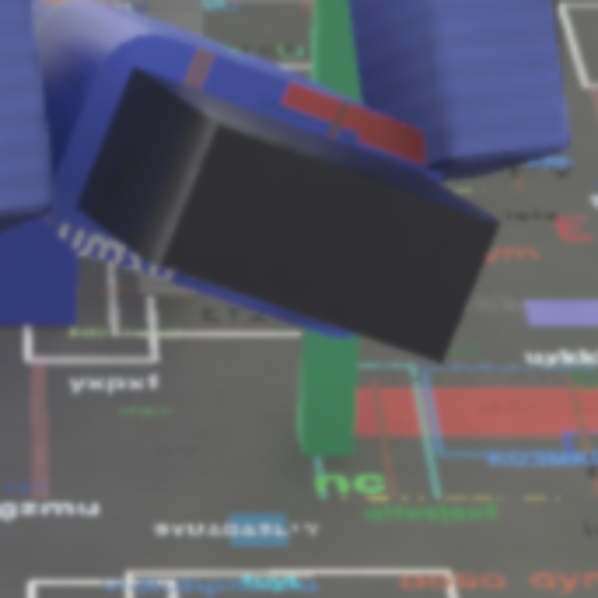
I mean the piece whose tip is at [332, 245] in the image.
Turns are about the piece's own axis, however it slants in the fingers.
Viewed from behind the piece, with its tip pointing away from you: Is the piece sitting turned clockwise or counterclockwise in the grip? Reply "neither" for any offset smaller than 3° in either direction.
counterclockwise
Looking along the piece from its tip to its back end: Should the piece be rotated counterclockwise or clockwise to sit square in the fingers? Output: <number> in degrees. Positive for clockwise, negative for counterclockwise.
-26
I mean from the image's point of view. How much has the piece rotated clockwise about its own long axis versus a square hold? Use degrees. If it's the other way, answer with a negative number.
26
